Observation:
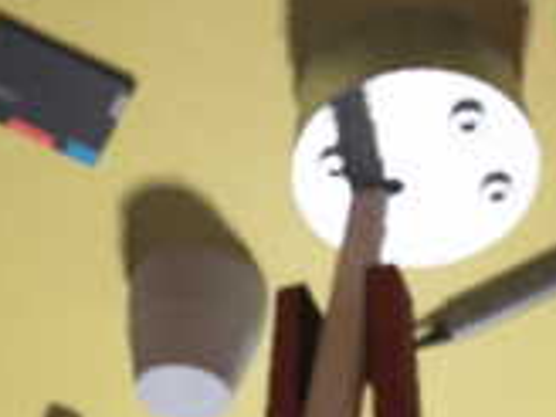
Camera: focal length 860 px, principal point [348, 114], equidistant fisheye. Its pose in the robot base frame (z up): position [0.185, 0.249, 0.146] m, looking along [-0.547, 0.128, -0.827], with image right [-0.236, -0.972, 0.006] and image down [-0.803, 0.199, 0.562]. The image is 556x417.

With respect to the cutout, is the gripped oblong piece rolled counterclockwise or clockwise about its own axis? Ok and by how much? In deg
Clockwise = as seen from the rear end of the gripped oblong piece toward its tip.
clockwise, 4°
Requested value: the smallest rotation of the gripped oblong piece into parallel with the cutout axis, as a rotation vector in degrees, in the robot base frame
[6, -6, 0]
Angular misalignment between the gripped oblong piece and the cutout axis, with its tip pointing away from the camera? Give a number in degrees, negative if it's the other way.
4
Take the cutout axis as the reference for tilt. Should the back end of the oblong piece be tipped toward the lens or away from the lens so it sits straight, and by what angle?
Away from the lens, 4°
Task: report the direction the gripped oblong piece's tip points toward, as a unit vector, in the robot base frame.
[-0.10, -0.10, -0.99]
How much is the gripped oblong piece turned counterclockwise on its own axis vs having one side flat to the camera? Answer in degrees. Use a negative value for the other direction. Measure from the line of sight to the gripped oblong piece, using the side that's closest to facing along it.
25
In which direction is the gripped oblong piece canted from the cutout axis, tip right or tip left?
right
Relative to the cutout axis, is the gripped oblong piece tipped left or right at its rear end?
left
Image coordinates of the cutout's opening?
[384, 189]
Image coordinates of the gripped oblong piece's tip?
[369, 200]
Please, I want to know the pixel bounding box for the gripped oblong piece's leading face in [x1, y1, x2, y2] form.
[347, 188, 390, 212]
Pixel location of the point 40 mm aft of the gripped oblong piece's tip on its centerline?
[343, 358]
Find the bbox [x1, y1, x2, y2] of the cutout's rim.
[362, 176, 406, 202]
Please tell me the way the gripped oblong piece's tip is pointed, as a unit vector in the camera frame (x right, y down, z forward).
[0.11, -0.50, 0.86]
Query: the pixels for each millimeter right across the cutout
5.4
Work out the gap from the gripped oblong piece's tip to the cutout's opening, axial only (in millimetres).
1.7 mm
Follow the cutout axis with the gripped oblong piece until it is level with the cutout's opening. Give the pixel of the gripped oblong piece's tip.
[368, 194]
